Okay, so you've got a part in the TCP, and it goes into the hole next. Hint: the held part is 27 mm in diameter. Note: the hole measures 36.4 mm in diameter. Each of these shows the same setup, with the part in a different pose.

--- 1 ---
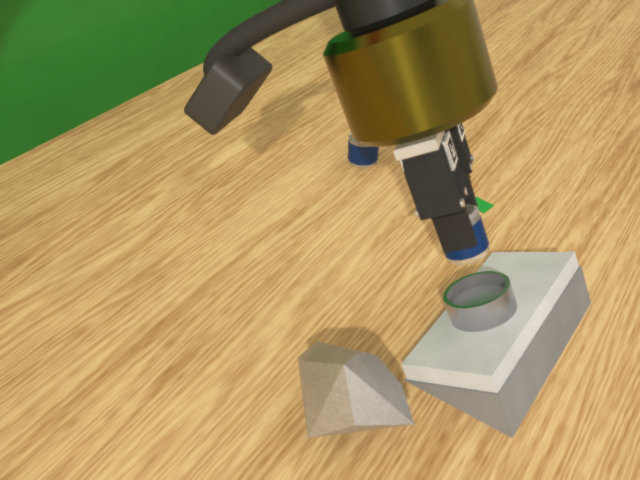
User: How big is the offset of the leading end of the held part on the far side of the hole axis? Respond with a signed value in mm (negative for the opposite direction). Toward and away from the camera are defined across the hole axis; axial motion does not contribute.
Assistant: 1.8

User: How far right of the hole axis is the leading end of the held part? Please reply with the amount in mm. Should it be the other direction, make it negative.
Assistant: 2.1

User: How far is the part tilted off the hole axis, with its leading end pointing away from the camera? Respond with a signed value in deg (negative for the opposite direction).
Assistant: 0.3

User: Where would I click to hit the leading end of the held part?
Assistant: [468, 254]

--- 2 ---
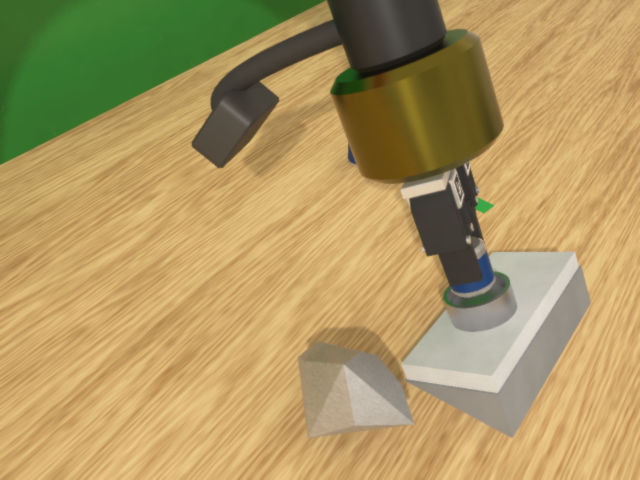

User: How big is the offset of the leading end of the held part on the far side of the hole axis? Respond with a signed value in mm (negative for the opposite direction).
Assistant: -3.3

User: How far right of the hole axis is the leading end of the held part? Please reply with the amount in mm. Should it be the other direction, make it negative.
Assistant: -0.7

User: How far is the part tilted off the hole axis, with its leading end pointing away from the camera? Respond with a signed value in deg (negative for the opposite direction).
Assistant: 0.1

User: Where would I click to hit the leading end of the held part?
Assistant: [474, 286]

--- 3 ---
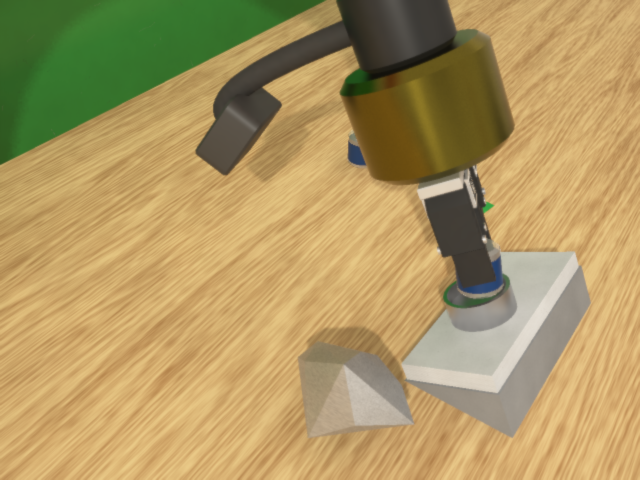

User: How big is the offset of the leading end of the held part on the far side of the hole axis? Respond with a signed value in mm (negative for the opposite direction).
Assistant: -5.5

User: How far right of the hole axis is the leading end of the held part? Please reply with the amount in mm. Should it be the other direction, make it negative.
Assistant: 2.5

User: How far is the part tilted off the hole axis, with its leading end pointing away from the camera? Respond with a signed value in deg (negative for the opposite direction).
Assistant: 0.2

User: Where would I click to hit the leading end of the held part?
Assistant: [480, 289]

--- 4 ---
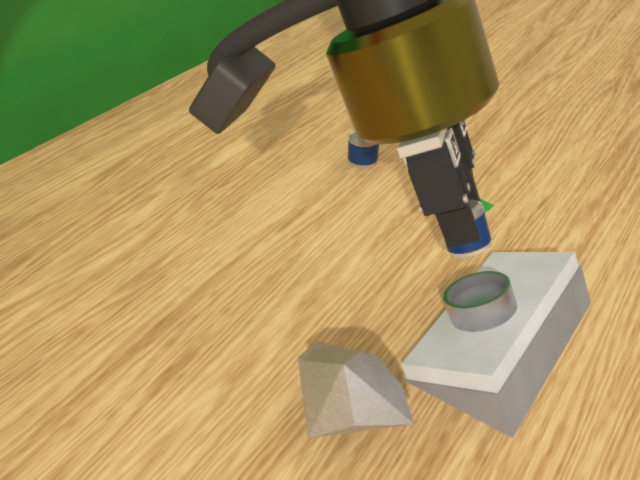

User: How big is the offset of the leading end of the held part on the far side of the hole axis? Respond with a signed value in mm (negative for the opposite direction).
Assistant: 7.3

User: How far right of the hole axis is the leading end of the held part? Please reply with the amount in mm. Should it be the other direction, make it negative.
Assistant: 4.2

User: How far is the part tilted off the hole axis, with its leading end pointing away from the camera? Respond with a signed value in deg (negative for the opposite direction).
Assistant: -2.9

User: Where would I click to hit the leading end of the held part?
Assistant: [470, 250]

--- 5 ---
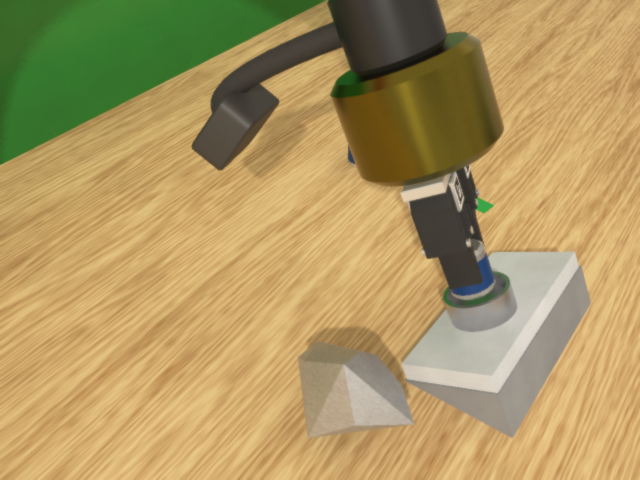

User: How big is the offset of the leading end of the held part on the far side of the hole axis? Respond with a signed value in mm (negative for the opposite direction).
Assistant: -3.7

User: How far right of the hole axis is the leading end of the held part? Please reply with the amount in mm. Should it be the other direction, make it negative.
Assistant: -1.2

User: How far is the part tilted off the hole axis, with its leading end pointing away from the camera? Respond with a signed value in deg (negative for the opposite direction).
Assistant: 0.1

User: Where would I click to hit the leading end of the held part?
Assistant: [473, 289]

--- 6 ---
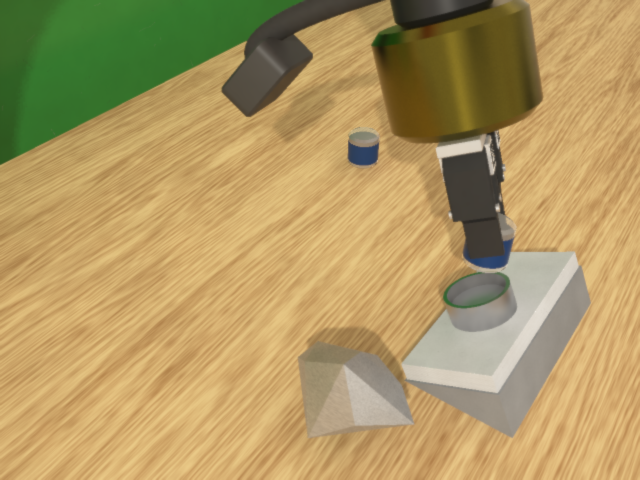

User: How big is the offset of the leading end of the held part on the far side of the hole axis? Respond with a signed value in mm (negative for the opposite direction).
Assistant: -0.7

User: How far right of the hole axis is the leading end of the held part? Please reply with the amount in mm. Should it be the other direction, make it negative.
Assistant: 9.2

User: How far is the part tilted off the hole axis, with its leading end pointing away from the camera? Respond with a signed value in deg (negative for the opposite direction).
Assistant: 7.0

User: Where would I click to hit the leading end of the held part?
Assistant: [483, 262]

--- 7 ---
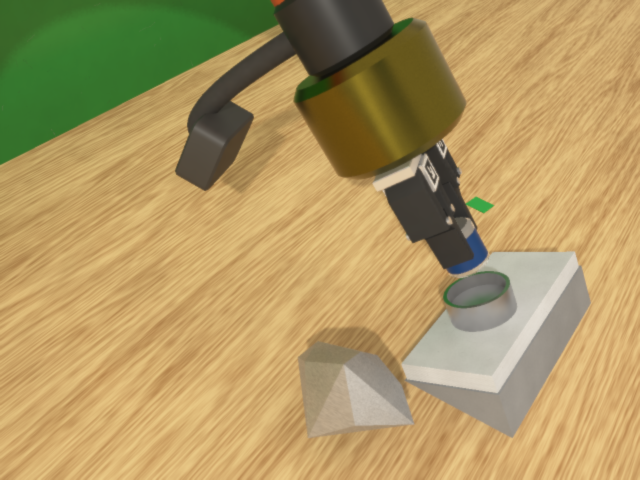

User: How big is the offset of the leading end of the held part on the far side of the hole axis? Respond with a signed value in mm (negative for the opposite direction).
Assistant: 4.4

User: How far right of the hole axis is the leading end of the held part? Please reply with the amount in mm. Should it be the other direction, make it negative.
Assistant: 0.9

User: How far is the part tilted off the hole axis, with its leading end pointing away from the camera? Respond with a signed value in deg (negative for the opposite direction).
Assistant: -0.3

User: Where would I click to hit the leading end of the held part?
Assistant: [470, 266]

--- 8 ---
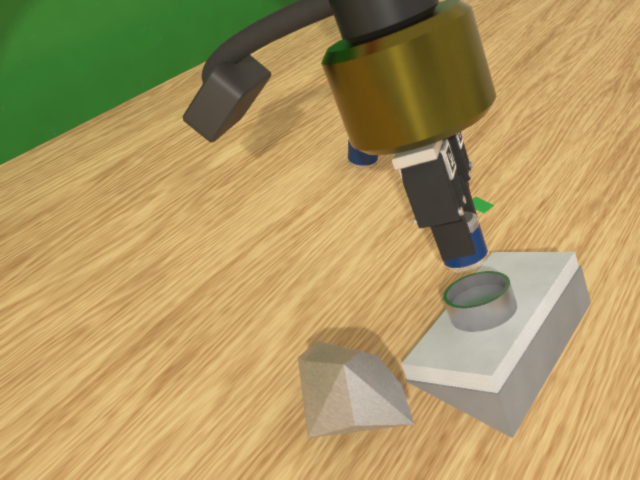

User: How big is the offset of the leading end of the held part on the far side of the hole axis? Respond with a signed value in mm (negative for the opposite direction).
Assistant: 0.0

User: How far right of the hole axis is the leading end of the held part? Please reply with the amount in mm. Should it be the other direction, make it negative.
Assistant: 0.0

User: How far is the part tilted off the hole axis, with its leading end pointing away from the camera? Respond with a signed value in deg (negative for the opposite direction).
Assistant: 0.0

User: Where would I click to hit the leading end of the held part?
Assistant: [467, 262]
